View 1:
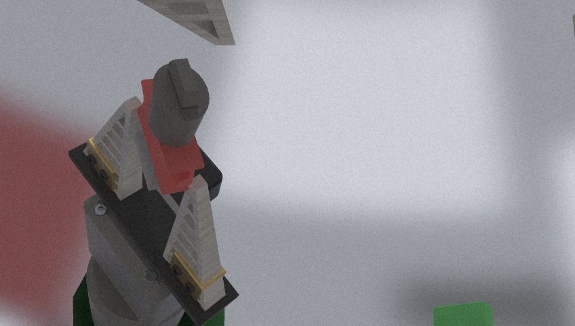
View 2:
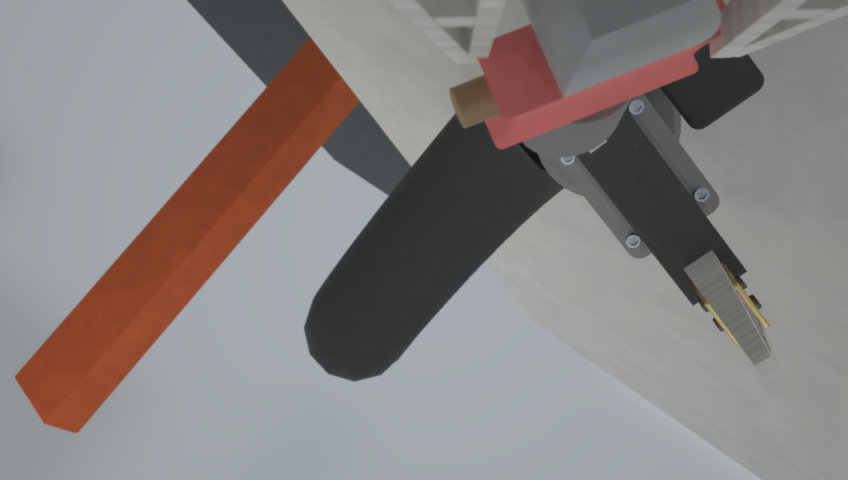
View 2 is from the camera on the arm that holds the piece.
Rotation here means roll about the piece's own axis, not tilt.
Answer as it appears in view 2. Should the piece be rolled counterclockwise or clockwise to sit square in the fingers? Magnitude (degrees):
Clockwise, 20°
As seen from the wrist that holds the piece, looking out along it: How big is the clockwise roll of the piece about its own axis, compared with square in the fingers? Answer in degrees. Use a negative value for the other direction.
-20
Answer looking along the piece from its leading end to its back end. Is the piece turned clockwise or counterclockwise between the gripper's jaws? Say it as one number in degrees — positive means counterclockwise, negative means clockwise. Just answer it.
-20
